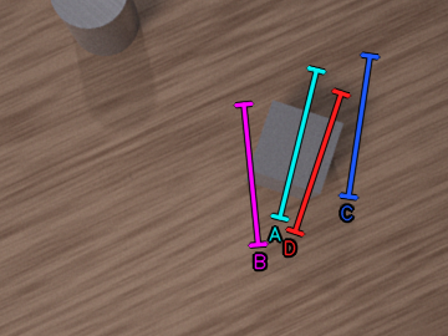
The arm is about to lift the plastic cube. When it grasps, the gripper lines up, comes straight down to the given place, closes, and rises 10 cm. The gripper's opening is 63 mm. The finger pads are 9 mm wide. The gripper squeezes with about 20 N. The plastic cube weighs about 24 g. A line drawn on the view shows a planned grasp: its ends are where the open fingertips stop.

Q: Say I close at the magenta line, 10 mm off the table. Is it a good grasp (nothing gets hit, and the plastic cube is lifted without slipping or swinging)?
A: No.
